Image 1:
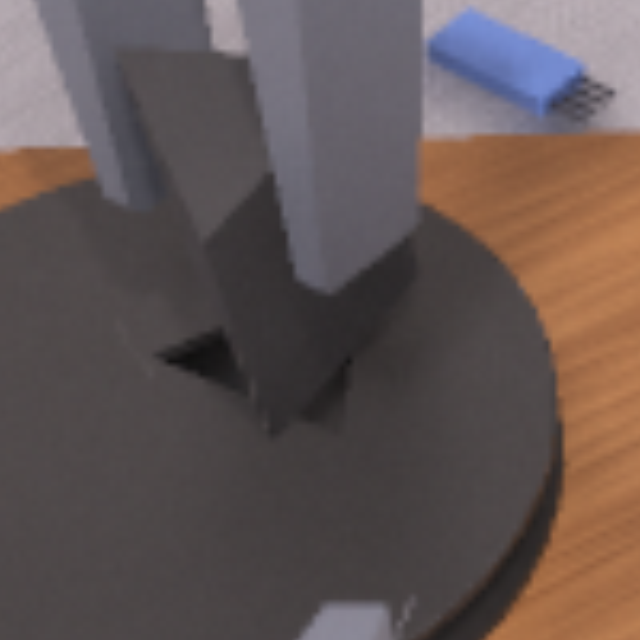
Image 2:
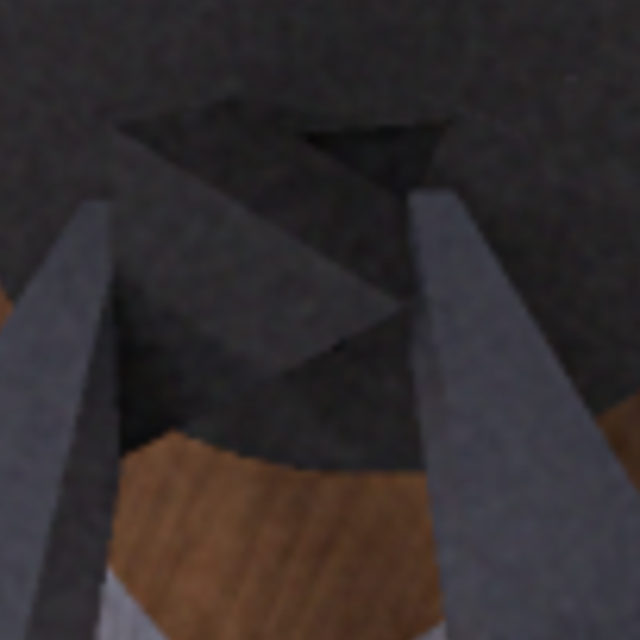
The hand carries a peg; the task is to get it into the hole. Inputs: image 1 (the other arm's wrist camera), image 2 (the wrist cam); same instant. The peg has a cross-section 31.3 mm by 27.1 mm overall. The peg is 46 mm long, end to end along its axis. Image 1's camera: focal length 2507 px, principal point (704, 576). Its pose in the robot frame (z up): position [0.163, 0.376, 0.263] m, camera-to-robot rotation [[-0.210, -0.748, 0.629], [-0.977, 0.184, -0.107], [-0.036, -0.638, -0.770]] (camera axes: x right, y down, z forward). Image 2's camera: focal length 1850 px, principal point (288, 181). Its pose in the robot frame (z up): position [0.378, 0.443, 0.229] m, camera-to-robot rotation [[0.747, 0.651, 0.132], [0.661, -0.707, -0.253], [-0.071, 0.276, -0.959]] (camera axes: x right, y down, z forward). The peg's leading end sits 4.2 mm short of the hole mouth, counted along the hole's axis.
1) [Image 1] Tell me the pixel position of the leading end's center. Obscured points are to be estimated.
(295, 325)
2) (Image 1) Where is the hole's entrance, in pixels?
(284, 352)
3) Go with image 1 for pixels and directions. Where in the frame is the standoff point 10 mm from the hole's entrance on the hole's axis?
(272, 298)
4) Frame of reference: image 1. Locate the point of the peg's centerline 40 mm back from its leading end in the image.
(238, 145)
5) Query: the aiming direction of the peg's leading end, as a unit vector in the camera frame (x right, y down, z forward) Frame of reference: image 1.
[0.02, 0.45, 0.89]
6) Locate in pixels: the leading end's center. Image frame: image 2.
(310, 235)
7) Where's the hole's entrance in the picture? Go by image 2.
(321, 208)
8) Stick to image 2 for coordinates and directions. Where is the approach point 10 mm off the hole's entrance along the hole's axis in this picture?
(316, 234)
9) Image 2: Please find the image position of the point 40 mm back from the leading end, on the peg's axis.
(223, 289)
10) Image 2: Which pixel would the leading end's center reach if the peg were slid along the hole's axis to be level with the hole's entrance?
(312, 224)
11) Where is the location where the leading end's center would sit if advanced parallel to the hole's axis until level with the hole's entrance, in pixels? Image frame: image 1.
(300, 347)
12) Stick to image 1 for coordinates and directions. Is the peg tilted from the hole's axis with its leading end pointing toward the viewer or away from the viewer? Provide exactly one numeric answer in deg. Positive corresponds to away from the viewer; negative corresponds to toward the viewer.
+13
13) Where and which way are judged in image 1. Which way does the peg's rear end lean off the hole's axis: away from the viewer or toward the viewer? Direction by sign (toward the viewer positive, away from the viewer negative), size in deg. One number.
+13
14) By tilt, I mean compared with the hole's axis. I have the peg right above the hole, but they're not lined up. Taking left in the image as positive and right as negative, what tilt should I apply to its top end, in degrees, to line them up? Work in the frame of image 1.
-3°
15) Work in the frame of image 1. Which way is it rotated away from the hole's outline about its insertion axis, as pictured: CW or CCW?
CW
